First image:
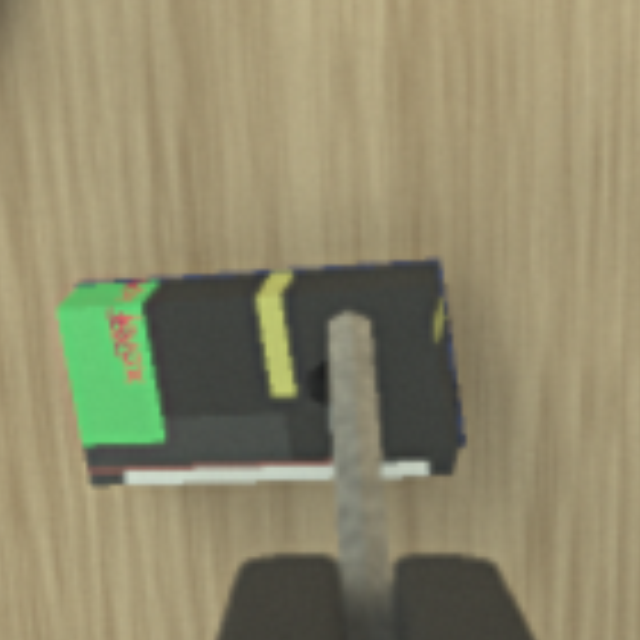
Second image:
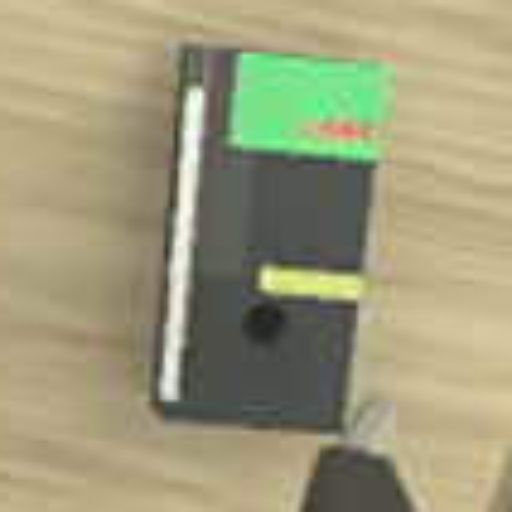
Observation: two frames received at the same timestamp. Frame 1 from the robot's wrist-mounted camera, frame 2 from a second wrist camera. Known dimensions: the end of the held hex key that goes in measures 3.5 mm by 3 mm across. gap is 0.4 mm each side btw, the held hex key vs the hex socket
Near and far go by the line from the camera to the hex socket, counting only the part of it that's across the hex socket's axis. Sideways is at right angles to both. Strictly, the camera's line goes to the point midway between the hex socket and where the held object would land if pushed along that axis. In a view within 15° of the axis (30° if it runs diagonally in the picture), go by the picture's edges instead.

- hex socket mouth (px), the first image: (329, 384)
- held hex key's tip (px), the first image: (349, 328)
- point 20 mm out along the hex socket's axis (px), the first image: (276, 499)
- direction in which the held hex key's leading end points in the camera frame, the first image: [0.00, -0.55, 0.84]
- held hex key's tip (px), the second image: (378, 413)
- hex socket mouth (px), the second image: (265, 325)
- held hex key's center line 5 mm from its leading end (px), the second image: (368, 433)
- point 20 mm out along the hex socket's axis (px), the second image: (288, 364)
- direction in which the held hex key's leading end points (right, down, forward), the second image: [0.25, -0.40, 0.88]
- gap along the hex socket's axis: 1.1 cm
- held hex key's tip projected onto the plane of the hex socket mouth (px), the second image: (360, 388)
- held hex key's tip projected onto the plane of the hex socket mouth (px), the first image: (372, 277)
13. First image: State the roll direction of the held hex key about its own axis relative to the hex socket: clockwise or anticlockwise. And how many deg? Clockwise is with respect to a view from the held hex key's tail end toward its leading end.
Unclear from this view: probably between 17° clockwise and 12° anticlockwise. A closer look or another angle would help.
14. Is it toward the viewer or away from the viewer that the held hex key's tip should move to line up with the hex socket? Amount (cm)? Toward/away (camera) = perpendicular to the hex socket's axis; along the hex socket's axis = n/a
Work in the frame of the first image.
away, 1.0 cm
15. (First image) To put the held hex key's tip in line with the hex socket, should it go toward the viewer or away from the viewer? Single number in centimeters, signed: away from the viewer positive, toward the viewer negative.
1.0
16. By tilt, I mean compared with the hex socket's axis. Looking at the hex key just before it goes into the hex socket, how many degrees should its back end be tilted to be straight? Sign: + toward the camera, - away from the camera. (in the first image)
+11°
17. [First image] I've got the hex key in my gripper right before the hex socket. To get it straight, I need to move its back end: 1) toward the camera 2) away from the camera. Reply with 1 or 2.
1
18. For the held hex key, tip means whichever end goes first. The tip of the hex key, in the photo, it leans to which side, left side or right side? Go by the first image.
left
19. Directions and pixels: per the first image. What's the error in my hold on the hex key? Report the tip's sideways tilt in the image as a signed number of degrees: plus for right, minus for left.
-17°
